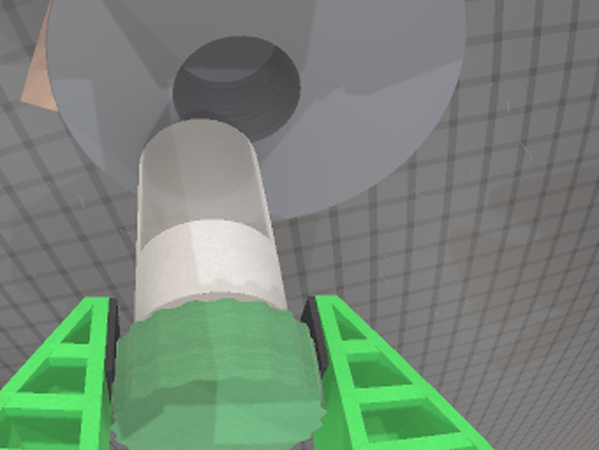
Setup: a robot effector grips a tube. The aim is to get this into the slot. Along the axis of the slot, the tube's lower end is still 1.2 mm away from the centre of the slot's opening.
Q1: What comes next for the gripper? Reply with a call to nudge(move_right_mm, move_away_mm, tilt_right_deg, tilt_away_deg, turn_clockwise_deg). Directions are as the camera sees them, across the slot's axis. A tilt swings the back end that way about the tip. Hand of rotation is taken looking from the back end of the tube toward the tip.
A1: nudge(11.7, -18.1, 0, 0, 0)
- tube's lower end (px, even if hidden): (198, 165)
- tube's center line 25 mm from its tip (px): (204, 239)
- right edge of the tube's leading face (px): (250, 157)
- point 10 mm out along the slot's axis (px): (242, 118)
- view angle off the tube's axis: 39 deg
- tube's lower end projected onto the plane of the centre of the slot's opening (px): (197, 162)
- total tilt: 0 deg
